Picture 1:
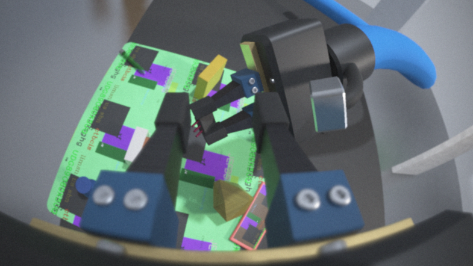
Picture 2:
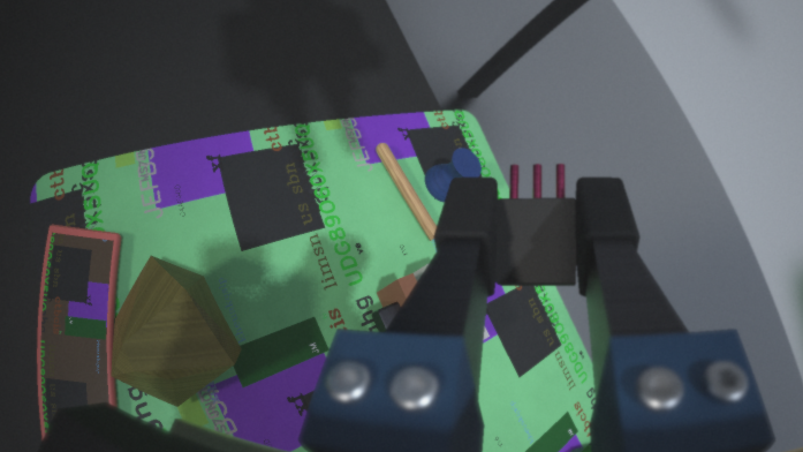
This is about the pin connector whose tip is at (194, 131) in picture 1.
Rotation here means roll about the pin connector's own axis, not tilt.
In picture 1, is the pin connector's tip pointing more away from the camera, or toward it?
Toward

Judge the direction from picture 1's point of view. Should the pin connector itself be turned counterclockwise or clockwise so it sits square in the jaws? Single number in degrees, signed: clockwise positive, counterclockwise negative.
-4

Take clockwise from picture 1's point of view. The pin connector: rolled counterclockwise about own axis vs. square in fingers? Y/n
No

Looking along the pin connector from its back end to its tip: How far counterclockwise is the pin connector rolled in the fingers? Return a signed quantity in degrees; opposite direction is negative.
+4
